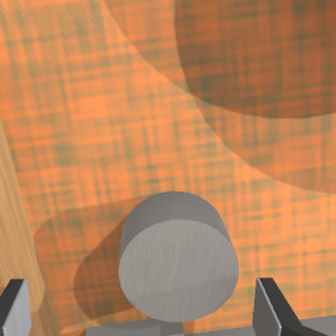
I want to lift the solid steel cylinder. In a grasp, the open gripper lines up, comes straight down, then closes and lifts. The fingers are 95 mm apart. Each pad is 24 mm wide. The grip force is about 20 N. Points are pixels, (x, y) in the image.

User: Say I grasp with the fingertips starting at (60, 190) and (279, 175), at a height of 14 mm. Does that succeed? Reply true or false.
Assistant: false
